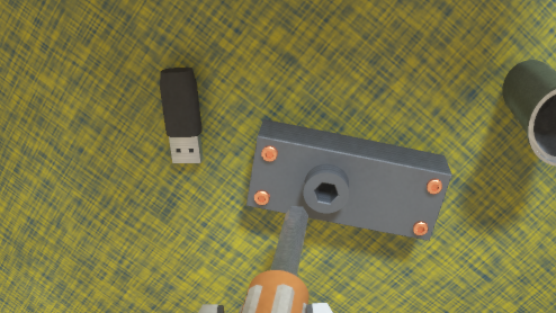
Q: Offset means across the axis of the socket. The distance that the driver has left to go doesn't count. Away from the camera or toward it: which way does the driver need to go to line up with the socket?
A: toward
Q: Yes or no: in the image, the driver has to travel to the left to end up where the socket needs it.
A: No
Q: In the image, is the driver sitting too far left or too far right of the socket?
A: Left
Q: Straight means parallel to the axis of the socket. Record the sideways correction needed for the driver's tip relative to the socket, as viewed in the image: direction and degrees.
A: Left, 2°
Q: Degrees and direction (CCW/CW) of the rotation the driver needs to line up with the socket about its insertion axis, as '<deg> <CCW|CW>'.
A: 11 CW
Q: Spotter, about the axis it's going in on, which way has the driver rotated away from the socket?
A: Counterclockwise
